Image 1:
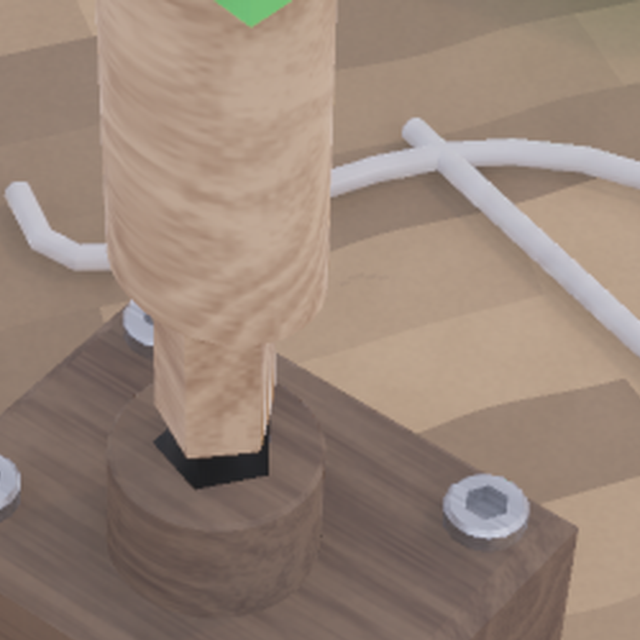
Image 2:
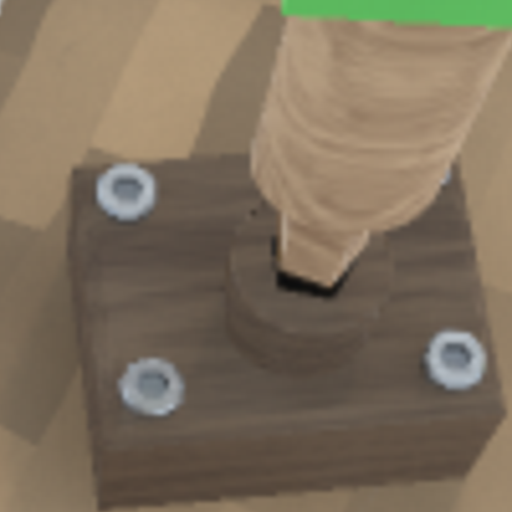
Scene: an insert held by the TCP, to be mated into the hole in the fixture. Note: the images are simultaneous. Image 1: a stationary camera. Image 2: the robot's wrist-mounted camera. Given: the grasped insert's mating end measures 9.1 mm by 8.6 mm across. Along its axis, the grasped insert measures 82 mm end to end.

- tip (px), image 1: (217,418)
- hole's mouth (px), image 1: (216,445)
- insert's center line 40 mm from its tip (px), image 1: (214,26)
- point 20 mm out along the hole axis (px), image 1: (223,256)
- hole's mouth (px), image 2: (312,260)
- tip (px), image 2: (315,246)
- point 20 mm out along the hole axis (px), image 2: (345,157)
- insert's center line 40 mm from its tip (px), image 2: (399,27)
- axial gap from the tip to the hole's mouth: 2.9 mm
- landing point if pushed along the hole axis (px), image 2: (311,260)
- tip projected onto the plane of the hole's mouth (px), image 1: (216,444)

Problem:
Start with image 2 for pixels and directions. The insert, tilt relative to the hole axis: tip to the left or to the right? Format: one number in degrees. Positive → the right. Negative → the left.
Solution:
-1

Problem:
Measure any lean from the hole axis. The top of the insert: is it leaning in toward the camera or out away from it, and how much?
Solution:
In toward the camera, 3 degrees

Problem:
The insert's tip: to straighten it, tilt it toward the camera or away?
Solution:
Toward, by 3°.

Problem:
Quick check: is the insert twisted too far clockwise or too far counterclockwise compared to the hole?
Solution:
clockwise

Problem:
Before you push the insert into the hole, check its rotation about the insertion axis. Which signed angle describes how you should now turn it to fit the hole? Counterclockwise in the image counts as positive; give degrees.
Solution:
+9°
